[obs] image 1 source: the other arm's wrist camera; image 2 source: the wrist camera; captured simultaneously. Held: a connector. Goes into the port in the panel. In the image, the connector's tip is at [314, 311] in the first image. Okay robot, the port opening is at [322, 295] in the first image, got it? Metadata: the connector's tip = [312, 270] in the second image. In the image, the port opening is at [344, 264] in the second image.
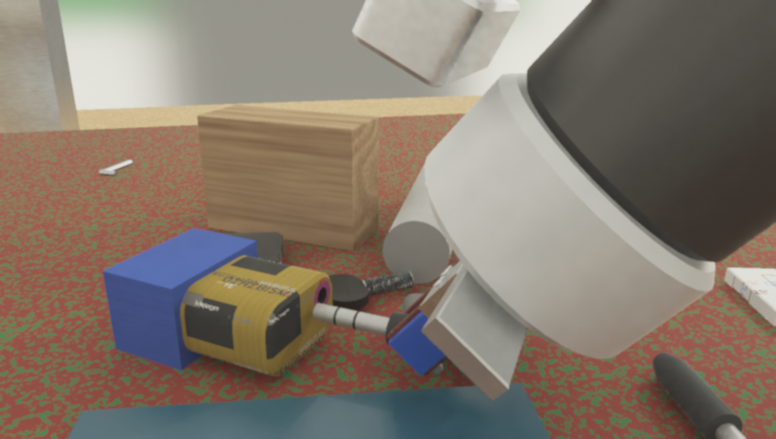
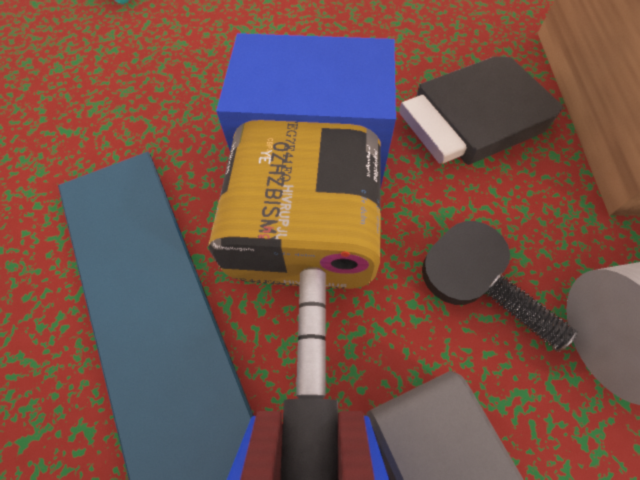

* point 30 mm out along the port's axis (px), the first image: [395, 313]
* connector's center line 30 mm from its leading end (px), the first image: [391, 328]
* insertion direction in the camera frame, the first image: [-0.91, -0.15, 0.39]
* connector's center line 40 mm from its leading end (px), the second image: [309, 453]
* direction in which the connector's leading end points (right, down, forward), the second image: [0.01, -0.90, 0.45]
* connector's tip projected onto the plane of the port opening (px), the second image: [313, 265]
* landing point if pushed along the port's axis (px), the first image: [311, 310]
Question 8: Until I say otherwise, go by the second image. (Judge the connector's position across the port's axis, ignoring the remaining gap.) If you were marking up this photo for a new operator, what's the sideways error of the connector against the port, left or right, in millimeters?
Left, 7.6 mm
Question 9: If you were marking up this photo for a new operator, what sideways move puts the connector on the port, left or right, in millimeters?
Right, 7.6 mm
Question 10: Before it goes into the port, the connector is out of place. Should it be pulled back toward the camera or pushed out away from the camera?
Pulled back
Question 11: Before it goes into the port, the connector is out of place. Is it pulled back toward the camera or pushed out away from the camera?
Pushed out
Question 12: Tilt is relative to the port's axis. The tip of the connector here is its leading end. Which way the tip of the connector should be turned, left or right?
It should be turned to the right.
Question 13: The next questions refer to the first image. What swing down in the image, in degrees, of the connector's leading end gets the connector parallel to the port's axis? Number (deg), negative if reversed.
-1.4
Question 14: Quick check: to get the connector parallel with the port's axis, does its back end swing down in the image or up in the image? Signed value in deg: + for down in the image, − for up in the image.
1.4
